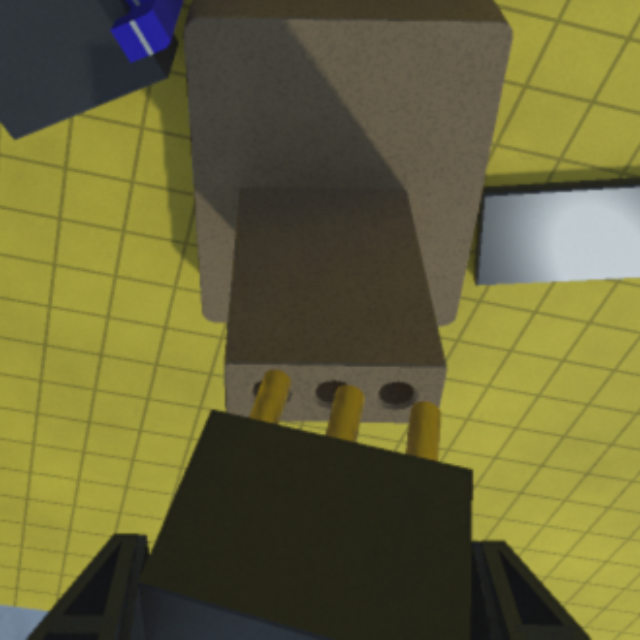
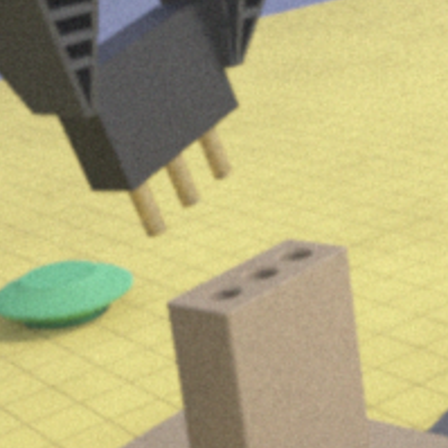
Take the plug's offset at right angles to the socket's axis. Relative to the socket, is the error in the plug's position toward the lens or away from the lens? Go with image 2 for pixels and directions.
Away from the lens

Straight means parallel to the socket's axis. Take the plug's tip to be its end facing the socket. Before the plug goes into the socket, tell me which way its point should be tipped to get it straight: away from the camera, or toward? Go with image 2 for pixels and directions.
Toward

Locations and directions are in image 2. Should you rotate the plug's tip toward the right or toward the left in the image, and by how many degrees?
Toward the left, 13°

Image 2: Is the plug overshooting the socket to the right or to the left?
left
